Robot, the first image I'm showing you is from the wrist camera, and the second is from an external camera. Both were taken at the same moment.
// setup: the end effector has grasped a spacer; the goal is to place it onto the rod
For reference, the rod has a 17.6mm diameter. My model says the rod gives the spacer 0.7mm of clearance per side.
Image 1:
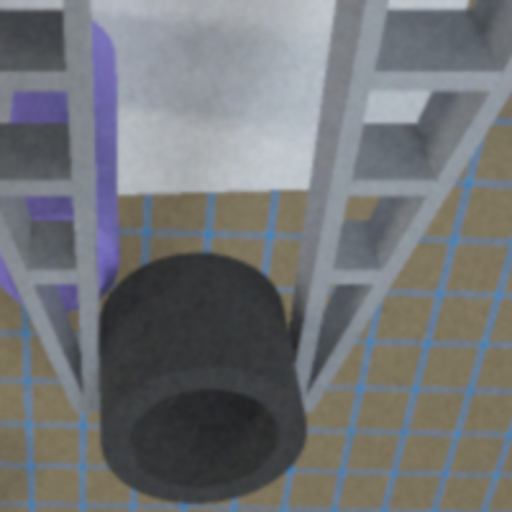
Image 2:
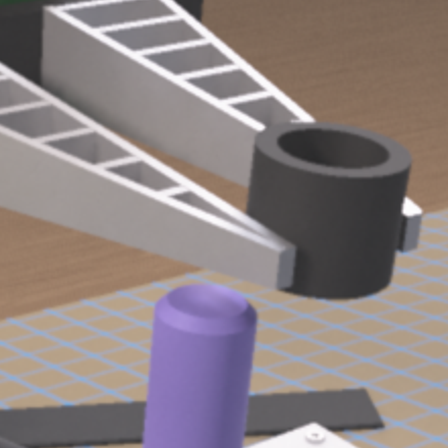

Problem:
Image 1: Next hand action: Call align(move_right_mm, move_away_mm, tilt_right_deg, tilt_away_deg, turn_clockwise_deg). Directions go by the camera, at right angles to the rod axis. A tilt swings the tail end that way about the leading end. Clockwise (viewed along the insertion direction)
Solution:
align(-19.0, -6.0, -1, 0, 0)
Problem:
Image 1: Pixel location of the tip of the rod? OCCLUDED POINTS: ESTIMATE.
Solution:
(55, 274)
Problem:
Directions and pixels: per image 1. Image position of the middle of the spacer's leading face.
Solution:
(191, 324)
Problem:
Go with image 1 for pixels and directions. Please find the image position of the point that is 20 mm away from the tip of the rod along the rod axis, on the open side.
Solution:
(50, 376)
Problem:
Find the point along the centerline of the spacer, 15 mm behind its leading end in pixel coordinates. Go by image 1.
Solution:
(199, 402)
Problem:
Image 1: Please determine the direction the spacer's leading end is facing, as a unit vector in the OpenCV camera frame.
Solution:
[-0.03, -0.75, 0.66]
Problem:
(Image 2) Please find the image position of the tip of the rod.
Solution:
(207, 301)
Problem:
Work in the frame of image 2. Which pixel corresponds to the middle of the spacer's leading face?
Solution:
(315, 268)
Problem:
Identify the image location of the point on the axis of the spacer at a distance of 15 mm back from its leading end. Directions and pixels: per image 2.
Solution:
(327, 186)
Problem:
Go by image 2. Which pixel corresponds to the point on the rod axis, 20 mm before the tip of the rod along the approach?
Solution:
(218, 189)
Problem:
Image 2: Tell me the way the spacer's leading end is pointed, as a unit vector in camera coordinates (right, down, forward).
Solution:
[-0.11, 0.87, 0.49]
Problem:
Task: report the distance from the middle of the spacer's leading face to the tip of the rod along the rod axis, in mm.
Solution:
4.1
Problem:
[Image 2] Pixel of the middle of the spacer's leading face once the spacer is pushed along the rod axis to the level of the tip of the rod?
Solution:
(312, 290)
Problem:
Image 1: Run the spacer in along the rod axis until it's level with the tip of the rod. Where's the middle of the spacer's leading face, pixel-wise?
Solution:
(189, 305)
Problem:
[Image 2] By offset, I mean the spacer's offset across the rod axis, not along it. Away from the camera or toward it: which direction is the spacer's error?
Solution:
Away from the camera.
